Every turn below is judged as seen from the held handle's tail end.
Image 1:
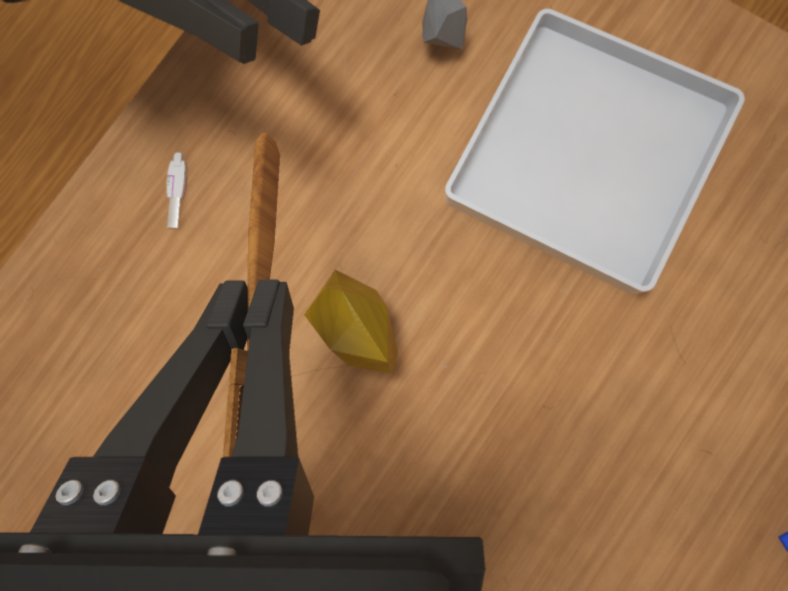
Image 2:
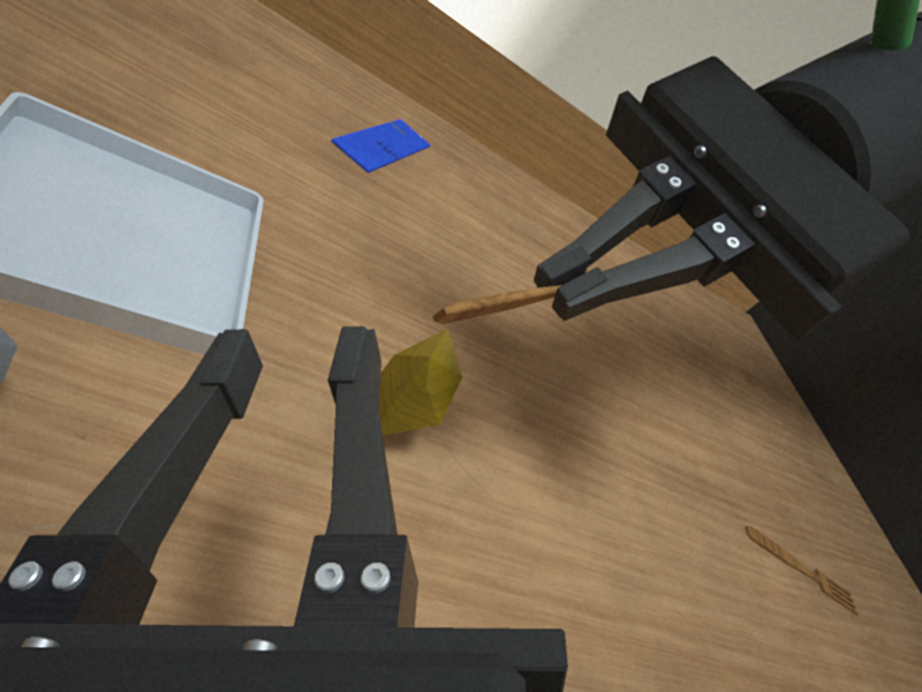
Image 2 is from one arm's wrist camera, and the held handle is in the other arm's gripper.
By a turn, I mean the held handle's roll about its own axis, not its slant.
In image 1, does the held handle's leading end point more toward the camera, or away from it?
away
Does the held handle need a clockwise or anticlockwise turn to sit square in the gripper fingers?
clockwise
